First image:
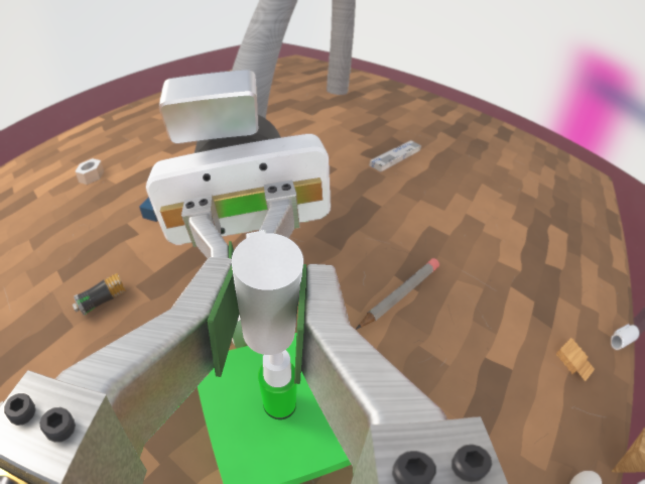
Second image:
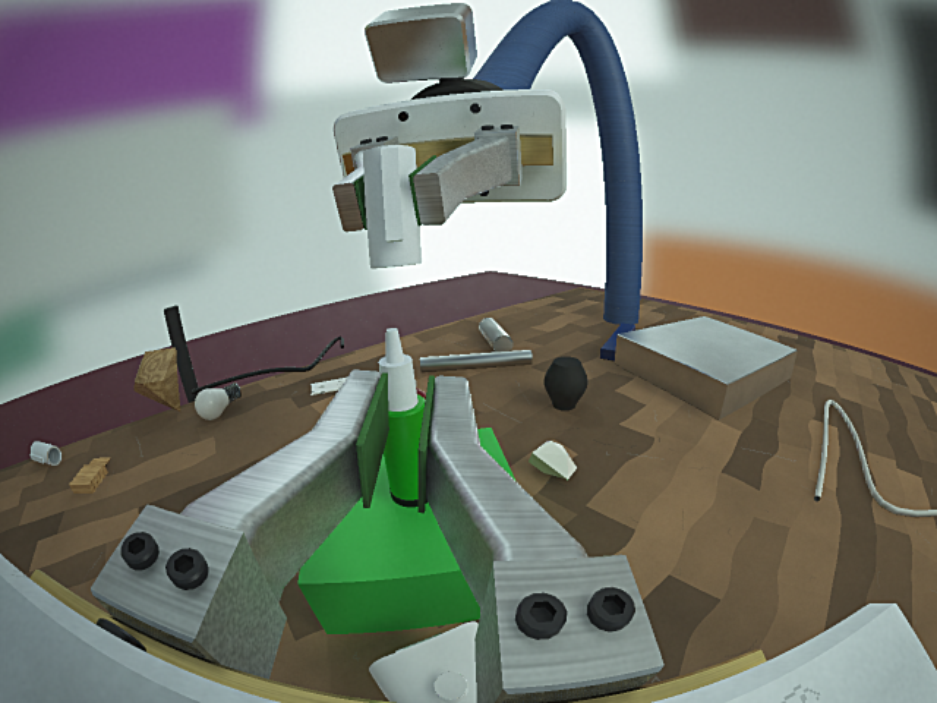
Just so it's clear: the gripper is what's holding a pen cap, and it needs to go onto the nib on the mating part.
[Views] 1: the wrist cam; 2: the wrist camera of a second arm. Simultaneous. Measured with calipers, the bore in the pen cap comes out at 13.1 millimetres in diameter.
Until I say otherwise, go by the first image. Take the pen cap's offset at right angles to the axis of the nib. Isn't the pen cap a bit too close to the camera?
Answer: Yes
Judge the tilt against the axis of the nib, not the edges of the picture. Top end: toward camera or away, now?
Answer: toward
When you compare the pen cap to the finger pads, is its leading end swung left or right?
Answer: Left
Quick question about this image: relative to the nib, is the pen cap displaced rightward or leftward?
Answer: It's displaced leftward.
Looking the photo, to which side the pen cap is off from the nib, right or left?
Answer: Left
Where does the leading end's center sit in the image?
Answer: (268,331)
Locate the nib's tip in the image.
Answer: (275,346)
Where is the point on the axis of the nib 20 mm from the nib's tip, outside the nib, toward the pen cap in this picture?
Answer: (274,316)
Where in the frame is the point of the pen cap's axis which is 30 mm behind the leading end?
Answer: (267,277)
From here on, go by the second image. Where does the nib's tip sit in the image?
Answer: (391,329)
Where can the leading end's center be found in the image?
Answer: (396,265)
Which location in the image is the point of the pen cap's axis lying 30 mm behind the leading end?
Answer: (390,172)
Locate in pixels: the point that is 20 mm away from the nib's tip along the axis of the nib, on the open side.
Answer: (385,267)
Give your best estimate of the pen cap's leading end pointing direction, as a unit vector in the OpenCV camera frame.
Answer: [0.06, 0.96, 0.27]
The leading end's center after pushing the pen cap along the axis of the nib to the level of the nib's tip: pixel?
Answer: (401,324)
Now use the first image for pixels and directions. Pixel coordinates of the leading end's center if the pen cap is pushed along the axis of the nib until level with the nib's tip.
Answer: (271,358)
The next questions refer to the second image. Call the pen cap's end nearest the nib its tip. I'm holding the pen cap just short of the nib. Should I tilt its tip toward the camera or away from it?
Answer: Away from the camera.
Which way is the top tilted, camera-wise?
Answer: Away from the camera.
